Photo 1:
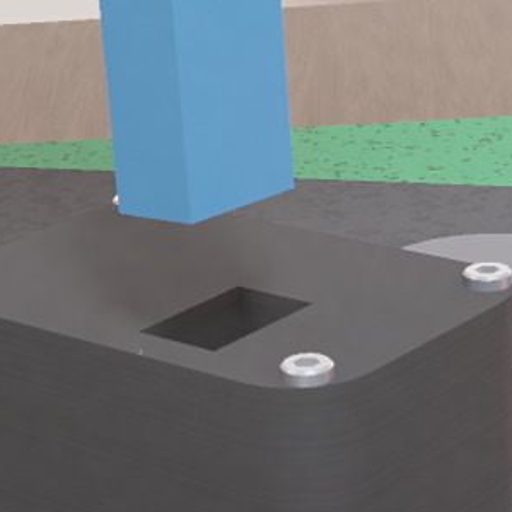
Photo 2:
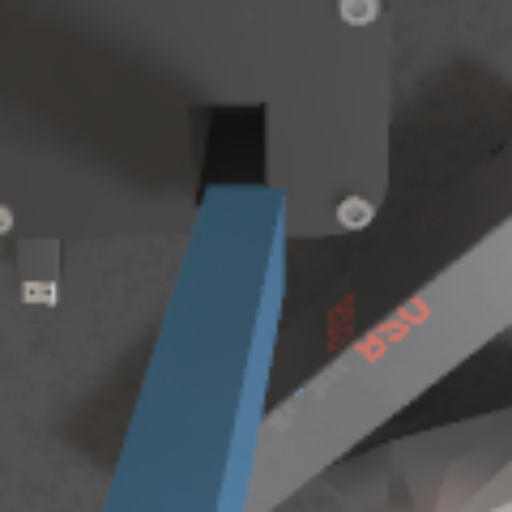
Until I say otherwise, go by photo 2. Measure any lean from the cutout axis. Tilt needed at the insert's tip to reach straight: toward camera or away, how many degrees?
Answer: Toward, 2°
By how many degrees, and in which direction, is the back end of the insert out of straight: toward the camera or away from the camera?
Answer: 2°, toward the camera
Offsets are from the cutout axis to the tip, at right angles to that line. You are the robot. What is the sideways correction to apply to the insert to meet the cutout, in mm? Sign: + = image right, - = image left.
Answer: -5 mm
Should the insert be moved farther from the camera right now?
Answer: No
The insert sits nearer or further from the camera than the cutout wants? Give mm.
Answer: Further, 6 mm.
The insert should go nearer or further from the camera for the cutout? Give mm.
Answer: Nearer, 6 mm.
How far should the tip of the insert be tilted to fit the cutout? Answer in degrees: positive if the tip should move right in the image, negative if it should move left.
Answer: -4°
